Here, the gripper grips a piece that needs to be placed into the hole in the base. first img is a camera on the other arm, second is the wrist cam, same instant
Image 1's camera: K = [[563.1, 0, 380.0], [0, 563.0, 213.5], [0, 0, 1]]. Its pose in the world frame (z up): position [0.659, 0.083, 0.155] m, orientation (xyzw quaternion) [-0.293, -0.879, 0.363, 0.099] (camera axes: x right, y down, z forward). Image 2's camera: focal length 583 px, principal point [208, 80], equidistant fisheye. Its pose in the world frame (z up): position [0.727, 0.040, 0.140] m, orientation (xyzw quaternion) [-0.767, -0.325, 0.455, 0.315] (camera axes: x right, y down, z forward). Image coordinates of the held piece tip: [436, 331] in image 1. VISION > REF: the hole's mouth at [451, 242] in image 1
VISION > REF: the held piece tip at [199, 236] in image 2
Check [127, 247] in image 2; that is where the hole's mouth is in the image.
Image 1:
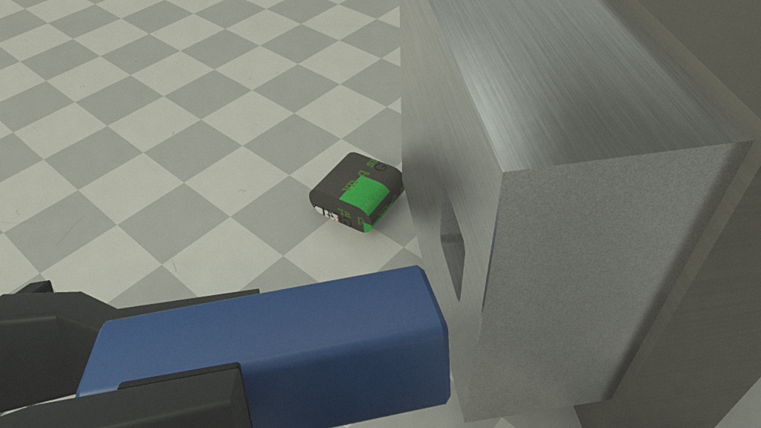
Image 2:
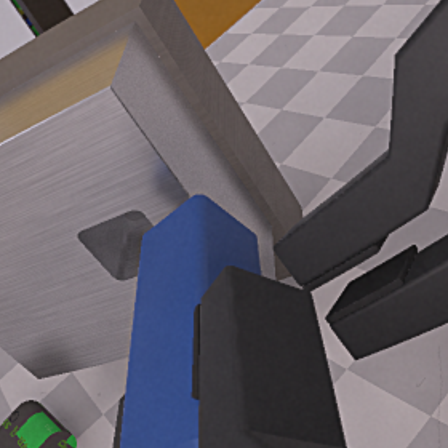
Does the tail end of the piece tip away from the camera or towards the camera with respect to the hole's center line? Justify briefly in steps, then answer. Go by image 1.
If it were straight, the piece would be seen about 82° from end-on
It's seen about 81° from end-on
Its tail end leans 82 - 81 = 1° towards the camera, so its tip points away from the camera
Answer: towards
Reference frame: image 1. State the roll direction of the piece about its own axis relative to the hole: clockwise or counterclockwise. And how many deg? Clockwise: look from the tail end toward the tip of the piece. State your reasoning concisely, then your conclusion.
Across its tip, its midline runs from [434, 295] to [438, 364]
Matched to the hole, that would run from [438, 304] to [435, 355]
So it's rolled about 15° counterclockwise
Answer: counterclockwise, 15°
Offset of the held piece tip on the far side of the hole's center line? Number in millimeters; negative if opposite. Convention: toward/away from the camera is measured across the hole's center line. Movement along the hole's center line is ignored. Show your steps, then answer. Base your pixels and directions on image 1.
Image 1: tip at [436, 331], hole at [451, 242]
Image 2: tip at [199, 236], hole at [127, 247]
Let g be the gap along the axis, d the offset away from image 1's camera, and s the offset downward in image 1
s ≈ 16.6 mm
In image 1 it looks 4.9 mm out along the axis: 0.98 g + 0.19 d - 0.01 s = 4.9
In image 2 it looks -5.6 mm out along the axis: 0.71 g + 0.7 d - 0.08 s = -5.6
Solving: g = 7.9 mm, d = -14.1 mm
Answer: -14.1
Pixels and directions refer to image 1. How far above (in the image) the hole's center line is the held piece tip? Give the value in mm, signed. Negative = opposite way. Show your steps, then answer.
Tip at [436, 331], hole at [451, 242]
Gap along the axis ≈ 7.9 mm
Pushed straight in, it lands at [479, 325]
Its miss has a component of 85.0 px down in the image
Scale that way ≈ 5.11 px/mm
Offset = 85.0 / 5.11 = 16.6 mm
Answer: -16.6
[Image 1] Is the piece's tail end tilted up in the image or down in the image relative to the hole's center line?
down
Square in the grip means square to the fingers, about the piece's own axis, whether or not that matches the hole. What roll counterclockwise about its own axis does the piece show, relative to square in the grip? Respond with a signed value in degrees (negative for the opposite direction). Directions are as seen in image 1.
-18
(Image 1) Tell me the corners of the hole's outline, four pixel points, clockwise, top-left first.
[443, 178], [465, 247], [459, 306], [439, 239]
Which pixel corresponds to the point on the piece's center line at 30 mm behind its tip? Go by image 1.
[271, 363]
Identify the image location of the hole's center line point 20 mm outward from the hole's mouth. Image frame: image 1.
[357, 255]
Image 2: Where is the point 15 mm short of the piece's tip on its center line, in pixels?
[199, 284]
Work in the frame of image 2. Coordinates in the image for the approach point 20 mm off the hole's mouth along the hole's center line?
[115, 308]
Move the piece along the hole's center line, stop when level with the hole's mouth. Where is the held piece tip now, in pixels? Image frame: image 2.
[201, 212]
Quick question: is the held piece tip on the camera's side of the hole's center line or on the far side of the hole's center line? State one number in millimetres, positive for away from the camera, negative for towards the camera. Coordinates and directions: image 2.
-14.7
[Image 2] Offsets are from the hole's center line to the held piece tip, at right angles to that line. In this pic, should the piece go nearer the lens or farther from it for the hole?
Farther
